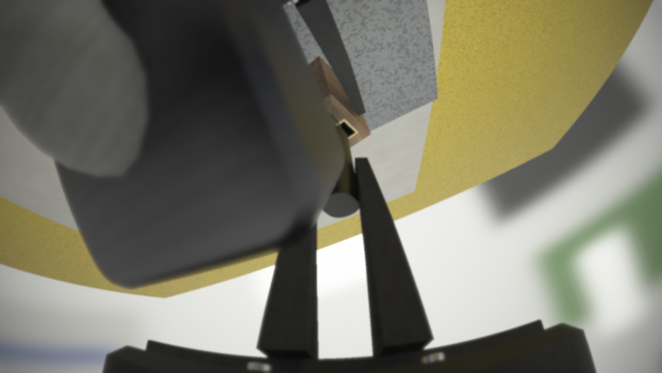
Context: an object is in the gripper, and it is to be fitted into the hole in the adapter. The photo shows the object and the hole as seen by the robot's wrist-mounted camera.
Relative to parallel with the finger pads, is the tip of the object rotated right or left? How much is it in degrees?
Left, 2.7 degrees
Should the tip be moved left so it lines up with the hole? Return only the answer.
No
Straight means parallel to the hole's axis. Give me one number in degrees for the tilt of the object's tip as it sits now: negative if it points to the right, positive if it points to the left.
-4.2°
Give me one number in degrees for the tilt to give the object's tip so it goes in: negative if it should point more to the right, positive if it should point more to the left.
+4.2°
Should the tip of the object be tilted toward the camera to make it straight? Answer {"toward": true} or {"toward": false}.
{"toward": true}
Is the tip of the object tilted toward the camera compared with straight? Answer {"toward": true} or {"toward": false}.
{"toward": false}
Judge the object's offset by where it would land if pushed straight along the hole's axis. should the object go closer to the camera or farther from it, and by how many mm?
farther from the camera, 11.1 mm
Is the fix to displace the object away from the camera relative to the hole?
Yes
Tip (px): [329, 119]
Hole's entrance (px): [345, 130]
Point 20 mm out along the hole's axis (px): [353, 156]
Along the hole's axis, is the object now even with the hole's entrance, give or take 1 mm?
Yes
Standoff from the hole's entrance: 0.8 mm
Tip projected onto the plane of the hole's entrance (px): [329, 118]
